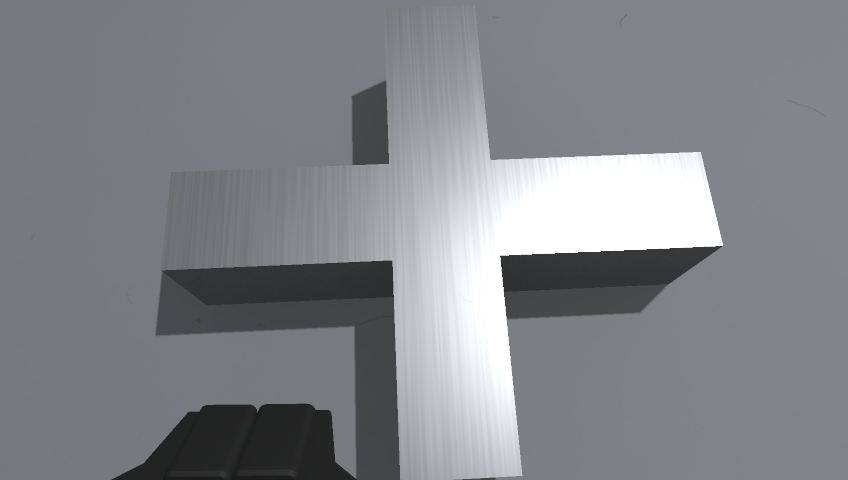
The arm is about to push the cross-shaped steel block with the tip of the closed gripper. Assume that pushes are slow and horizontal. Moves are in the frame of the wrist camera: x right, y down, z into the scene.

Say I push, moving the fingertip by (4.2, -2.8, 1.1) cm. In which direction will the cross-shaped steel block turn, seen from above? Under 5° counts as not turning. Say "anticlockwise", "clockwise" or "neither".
anticlockwise
